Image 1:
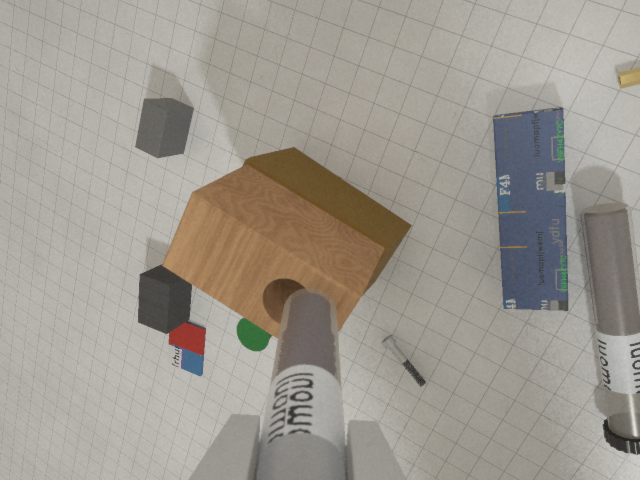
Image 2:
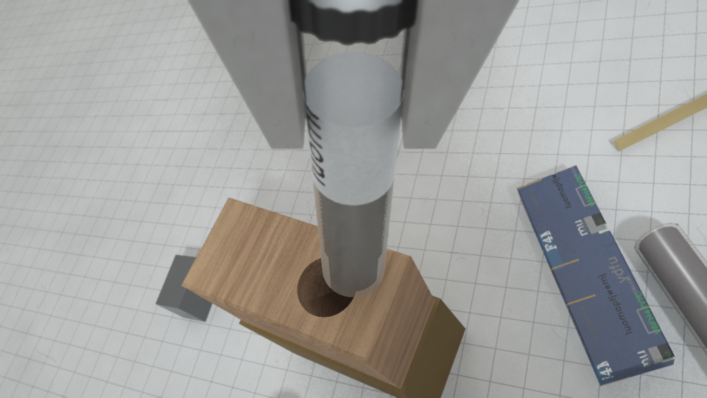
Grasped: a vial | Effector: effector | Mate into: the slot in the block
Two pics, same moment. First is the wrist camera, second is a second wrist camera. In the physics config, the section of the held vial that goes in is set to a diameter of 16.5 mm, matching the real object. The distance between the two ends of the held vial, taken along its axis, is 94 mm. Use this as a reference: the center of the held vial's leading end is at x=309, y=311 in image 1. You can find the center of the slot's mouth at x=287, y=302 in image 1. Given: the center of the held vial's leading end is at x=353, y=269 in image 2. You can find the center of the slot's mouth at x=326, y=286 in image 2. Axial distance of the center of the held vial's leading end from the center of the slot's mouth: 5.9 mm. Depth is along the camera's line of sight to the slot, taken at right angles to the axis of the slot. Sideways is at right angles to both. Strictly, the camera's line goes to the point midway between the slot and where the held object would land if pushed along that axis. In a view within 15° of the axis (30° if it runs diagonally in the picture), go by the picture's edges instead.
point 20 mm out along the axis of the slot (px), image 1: x=264, y=333
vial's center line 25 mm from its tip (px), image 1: x=307, y=350
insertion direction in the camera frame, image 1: [0.28, -0.33, 0.90]
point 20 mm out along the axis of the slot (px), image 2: x=301, y=261
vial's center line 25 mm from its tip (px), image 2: x=353, y=223
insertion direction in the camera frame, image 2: [0.27, 0.43, 0.86]
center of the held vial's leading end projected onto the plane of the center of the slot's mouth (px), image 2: x=359, y=276
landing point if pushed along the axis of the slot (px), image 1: x=315, y=303

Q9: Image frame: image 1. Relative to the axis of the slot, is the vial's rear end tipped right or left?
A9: right

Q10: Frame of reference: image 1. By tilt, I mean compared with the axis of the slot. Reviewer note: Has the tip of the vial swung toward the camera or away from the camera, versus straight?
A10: The tip has swung 12° away from the camera.

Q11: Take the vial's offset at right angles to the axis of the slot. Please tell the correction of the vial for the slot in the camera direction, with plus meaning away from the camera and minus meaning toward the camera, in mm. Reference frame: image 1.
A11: +6.1 mm

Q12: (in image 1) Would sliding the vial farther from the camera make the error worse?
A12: No

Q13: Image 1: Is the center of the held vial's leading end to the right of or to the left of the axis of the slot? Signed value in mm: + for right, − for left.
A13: 7.4

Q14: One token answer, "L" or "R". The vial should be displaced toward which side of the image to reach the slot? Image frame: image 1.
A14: L

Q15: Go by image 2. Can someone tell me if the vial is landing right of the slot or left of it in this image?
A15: It's landing right of it.

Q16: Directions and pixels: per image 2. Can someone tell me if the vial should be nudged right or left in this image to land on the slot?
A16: It should be nudged left.
